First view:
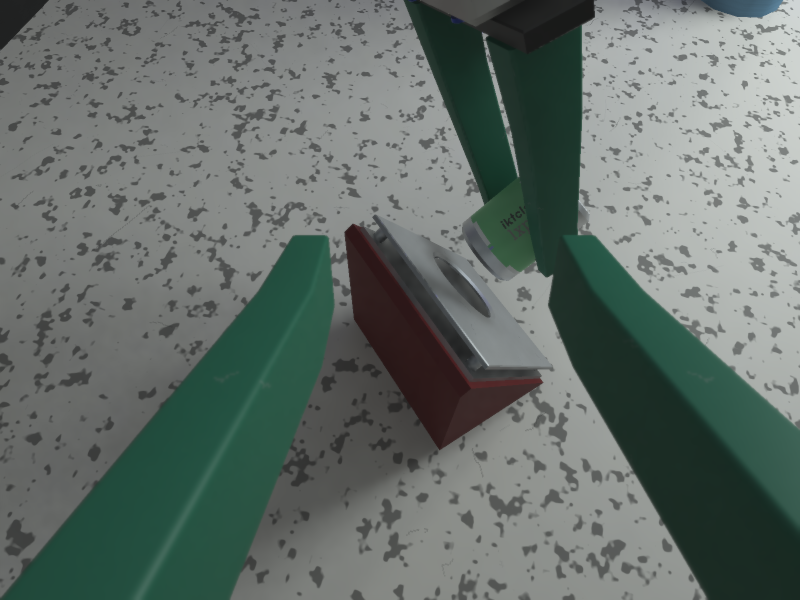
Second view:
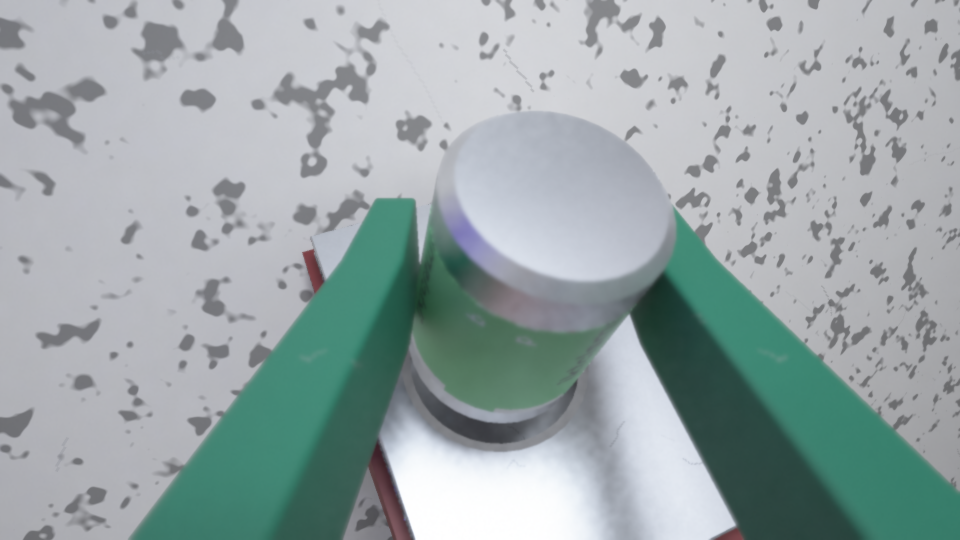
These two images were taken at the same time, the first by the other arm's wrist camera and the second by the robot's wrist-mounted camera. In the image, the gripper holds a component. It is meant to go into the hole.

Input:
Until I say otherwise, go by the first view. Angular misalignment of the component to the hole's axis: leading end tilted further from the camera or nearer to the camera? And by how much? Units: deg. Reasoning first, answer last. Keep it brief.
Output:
If it were straight, the component would be seen about 82° from end-on
It's seen about 78° from end-on
Its rear end leans 82 - 78 = 4° nearer to the camera, so its leading end points further from the camera
Answer: Further, 4°

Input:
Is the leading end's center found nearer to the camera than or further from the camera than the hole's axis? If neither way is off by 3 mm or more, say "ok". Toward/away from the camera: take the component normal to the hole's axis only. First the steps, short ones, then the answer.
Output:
The first view: leading end at (482, 253), hole at (464, 285)
The second view: leading end at (492, 343), hole at (495, 358)
Let g be the gap along the axis, d the offset away from the first view's camera, and s the offset downward in the first view
s ≈ -4.8 mm
In the first view it looks 15.3 mm out along the axis: 0.98 g + 0.19 d = 15.3
In the second view it looks -1.2 mm across the axis (right is positive): -0.85 d + 0.53 s = -1.2
Solving: g = 15.9 mm, d = -1.6 mm
Answer: ok

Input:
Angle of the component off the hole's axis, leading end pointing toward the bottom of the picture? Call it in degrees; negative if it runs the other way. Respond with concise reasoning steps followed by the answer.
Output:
Leading end at (482, 253)
20 mm back along its center line: (519, 225)
If it were straight, that would be at (517, 222)
The difference has a component of 3.5 px toward the bottom of the picture
At about 2.31 px/mm, that's 3.5 / 2.31 = 1.5 mm
Its rear end leans asin(1.5 / 20) = 4° that way, so its leading end points toward the top of the picture
Answer: -4

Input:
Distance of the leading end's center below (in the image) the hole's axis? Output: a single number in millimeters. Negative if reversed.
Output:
-4.8
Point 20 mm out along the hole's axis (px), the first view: (497, 255)
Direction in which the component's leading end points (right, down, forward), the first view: [-0.73, 0.58, 0.36]
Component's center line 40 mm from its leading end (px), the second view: (552, 213)
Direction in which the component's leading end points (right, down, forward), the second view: [-0.19, 0.55, 0.82]
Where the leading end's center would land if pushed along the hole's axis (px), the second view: (485, 376)
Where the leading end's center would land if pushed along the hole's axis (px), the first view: (456, 277)
